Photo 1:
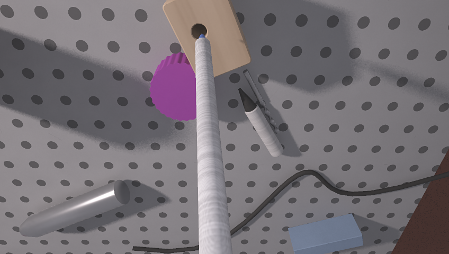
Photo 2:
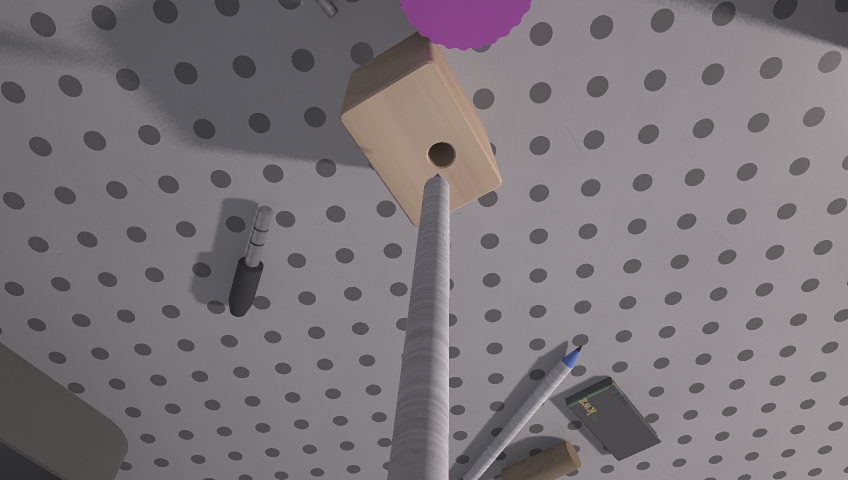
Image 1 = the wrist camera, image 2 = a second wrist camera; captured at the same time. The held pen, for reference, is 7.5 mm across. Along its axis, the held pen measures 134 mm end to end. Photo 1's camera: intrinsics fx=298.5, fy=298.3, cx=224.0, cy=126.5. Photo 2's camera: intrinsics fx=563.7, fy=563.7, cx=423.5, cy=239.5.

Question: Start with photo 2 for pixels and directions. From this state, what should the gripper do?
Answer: Tilt the held pen's back end 3 deg right and 8 deg away from the camera, pivoting on its leading end. Shift the held pen 1.9 mm right and 1.8 mm towards the camera. Then slide it straight in.
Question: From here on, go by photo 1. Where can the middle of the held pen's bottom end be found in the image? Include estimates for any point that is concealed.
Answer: [202, 33]
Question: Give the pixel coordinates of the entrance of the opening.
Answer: [199, 31]
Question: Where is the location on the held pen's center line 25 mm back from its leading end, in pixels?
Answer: [203, 56]
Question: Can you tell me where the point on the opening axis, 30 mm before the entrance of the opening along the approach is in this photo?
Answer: [196, 49]
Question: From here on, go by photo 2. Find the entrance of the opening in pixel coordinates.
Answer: [441, 155]
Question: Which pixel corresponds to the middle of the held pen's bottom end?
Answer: [437, 174]
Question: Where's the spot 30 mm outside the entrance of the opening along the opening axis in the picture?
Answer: [447, 199]
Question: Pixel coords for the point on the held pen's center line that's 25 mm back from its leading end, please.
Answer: [435, 204]
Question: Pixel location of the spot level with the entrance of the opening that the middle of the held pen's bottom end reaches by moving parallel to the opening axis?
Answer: [436, 161]
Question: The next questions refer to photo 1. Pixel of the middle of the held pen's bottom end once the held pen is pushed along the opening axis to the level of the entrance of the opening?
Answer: [202, 28]
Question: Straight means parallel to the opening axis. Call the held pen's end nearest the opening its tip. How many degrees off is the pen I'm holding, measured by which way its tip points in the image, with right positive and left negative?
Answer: -3°
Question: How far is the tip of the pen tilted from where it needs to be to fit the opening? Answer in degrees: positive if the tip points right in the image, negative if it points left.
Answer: -3°
